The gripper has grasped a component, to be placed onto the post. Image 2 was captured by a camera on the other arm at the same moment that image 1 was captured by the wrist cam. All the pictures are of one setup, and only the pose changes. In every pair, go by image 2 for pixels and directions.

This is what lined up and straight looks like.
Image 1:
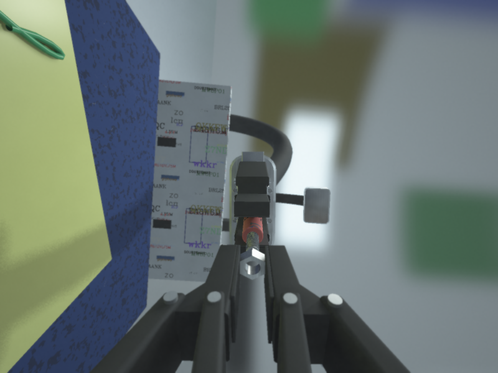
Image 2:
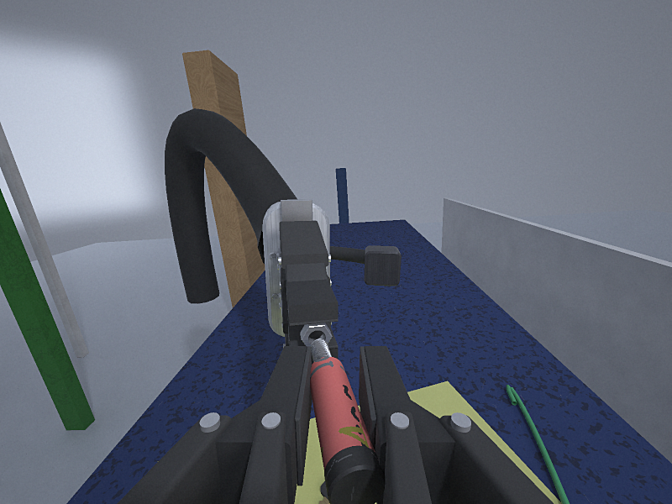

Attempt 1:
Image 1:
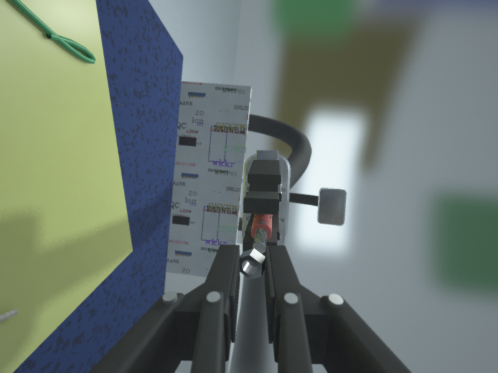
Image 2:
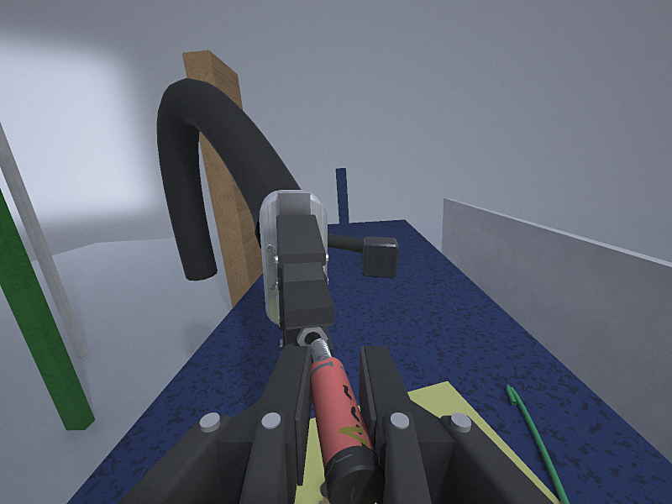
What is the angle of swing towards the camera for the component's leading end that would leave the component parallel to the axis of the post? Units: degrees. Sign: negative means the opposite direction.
-14
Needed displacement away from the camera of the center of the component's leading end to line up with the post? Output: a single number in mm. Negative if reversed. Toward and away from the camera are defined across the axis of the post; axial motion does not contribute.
-2

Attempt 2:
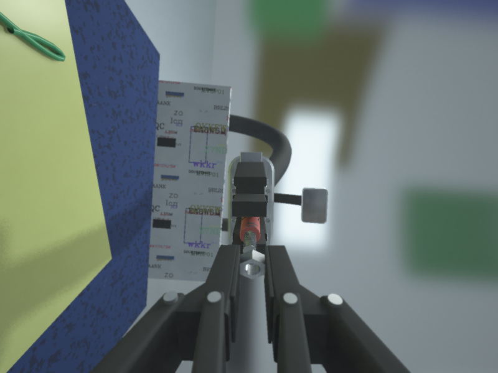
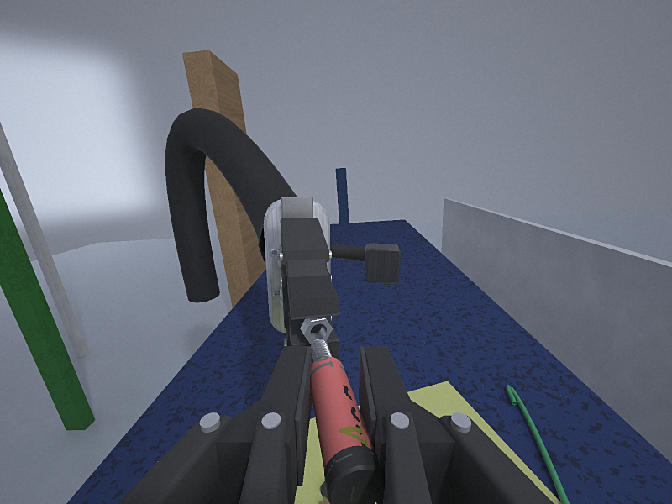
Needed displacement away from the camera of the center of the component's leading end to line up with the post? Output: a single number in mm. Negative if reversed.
1

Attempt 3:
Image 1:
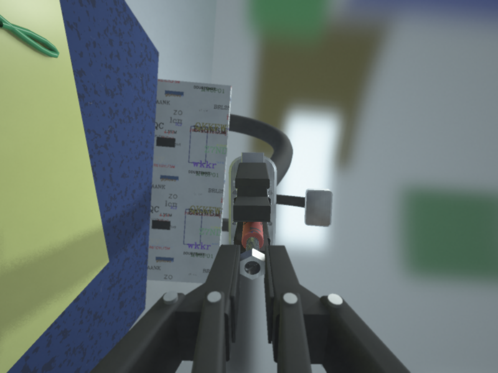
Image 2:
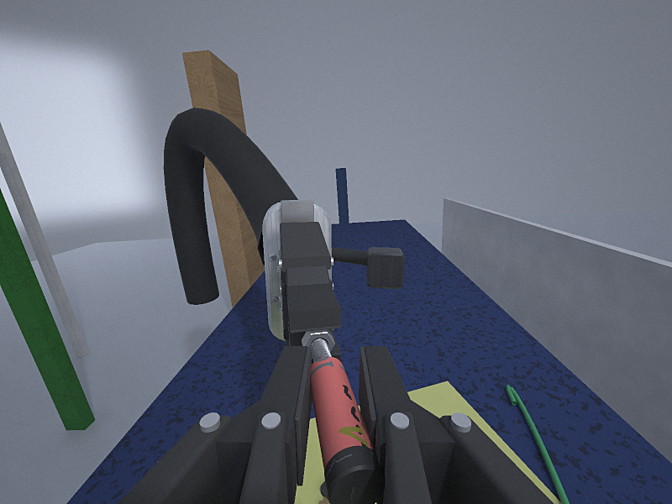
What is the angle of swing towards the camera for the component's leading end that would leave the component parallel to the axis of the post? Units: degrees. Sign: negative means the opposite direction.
0

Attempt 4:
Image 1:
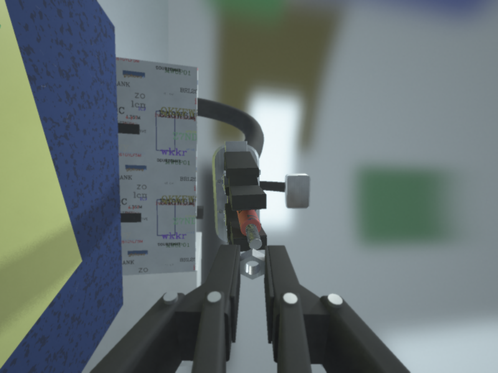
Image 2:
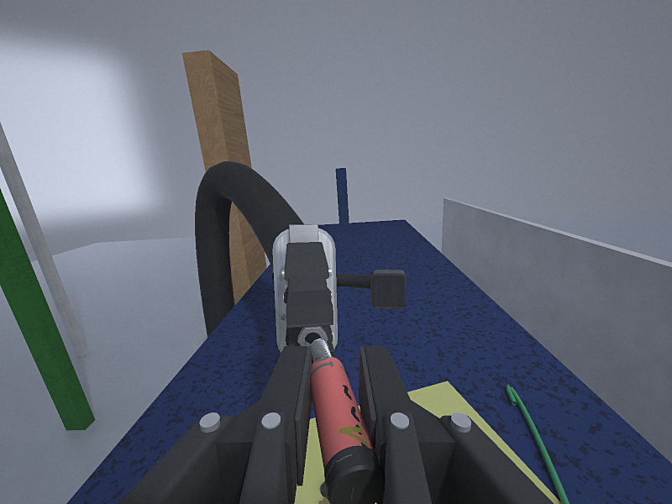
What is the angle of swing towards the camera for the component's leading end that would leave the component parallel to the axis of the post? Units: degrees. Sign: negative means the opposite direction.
-10
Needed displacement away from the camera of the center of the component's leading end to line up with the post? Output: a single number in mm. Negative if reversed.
-3

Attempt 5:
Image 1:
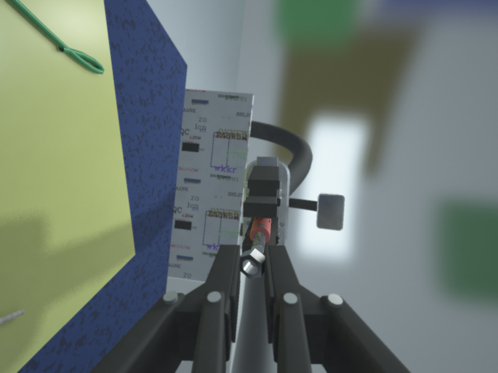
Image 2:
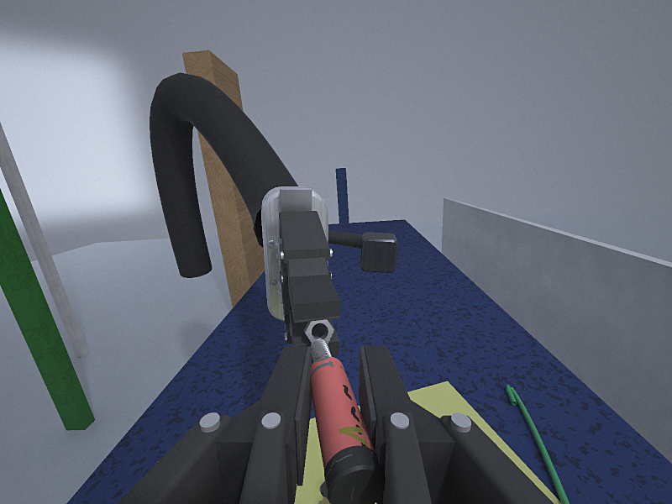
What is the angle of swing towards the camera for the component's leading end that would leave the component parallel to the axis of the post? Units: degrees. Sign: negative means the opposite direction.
-17
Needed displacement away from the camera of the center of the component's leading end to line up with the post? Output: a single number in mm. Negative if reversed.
-1
